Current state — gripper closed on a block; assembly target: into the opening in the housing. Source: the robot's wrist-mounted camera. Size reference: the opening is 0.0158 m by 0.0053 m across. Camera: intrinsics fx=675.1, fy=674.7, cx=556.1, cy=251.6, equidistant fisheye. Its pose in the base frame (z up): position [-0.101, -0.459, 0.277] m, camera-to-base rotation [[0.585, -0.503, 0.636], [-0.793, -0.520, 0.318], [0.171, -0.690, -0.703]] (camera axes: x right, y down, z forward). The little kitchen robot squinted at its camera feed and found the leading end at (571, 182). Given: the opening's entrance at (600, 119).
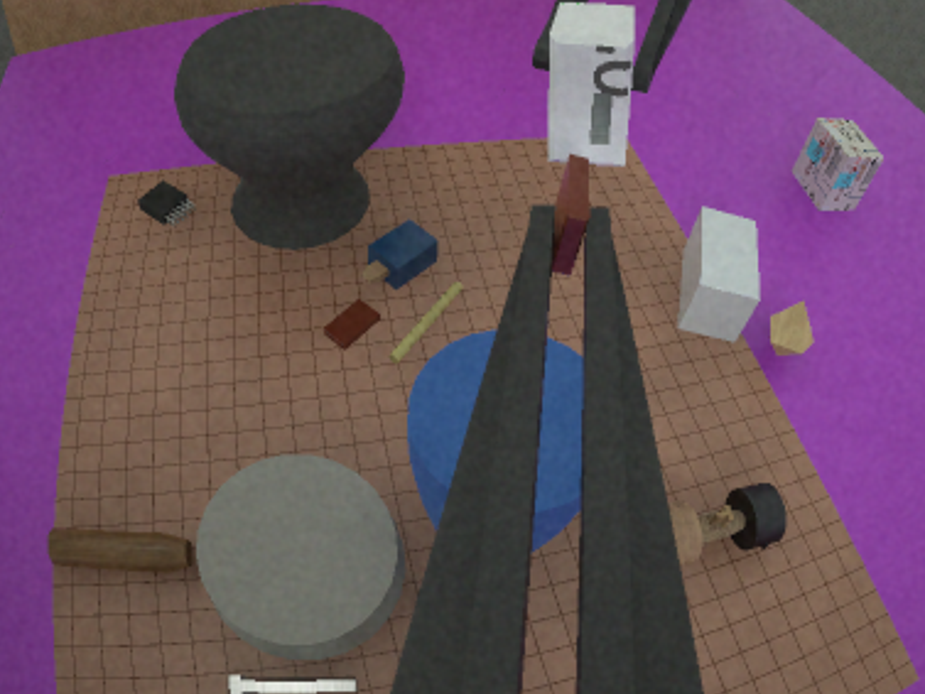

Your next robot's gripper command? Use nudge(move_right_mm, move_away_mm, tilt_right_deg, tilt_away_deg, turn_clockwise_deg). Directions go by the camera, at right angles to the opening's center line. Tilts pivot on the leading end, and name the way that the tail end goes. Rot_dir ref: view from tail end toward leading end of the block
nudge(5.5, -3.2, -3, 3, -13)
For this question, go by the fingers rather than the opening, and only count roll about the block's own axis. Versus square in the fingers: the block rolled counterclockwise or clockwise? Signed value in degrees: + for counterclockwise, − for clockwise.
-12
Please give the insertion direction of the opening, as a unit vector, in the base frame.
[0.86, 0.49, -0.11]
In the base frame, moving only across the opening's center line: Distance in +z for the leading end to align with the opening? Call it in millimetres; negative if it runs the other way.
3.7
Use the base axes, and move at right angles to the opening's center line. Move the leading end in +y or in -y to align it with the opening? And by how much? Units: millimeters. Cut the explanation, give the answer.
-y, 4.3 mm
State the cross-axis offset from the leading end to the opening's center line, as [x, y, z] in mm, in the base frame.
[2.9, -4.3, 3.7]
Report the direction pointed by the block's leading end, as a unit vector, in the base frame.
[0.83, 0.53, -0.17]
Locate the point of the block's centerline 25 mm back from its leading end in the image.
(569, 241)
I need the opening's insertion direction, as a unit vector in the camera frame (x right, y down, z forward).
[0.10, -0.61, 0.78]
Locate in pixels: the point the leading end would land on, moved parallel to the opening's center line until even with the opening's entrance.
(579, 127)
